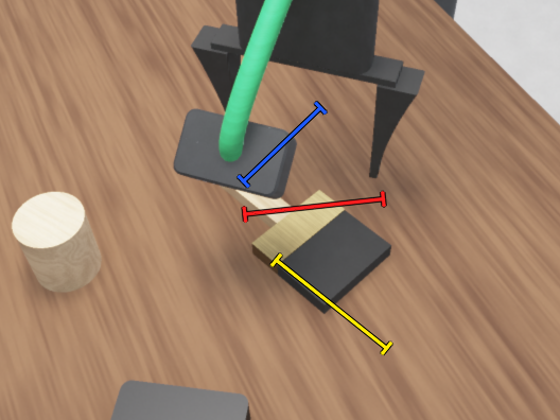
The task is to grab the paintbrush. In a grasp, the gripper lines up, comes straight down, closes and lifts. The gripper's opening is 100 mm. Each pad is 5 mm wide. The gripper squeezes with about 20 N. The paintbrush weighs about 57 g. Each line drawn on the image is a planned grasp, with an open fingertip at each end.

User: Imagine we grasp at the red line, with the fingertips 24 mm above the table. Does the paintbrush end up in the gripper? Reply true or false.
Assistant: false
